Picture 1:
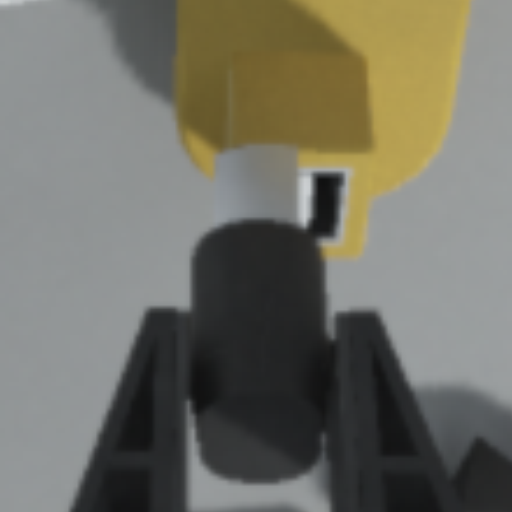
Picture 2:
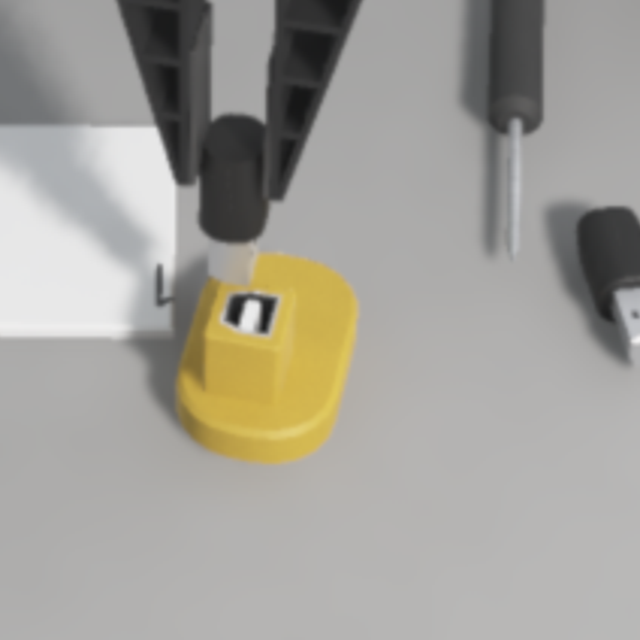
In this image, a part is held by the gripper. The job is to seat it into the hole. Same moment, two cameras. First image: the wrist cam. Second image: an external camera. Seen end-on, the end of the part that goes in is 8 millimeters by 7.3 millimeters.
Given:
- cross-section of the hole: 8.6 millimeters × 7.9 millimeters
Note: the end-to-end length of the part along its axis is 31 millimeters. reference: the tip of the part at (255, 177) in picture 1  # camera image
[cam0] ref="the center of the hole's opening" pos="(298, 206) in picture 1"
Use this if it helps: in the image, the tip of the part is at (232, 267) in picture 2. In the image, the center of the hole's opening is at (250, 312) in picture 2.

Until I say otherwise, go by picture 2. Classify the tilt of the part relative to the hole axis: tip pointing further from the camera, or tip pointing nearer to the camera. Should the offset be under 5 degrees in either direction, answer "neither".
neither
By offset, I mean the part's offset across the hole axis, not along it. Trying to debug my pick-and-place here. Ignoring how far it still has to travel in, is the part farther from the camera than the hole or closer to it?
Farther
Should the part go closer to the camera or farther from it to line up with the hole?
Closer
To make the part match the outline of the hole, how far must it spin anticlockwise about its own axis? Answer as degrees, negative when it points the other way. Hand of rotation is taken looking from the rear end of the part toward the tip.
-0.9
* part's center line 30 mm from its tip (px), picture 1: (260, 431)
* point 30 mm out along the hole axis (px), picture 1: (310, 450)
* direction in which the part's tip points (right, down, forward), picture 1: [0.01, -0.74, 0.67]
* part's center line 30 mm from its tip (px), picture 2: (236, 141)
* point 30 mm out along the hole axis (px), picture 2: (254, 185)
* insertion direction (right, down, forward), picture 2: [0.01, 0.78, 0.62]
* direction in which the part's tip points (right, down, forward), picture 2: [0.01, 0.78, 0.63]
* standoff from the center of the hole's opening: 3.3 mm
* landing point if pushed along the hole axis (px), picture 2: (232, 280)
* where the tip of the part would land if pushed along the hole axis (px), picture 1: (254, 153)
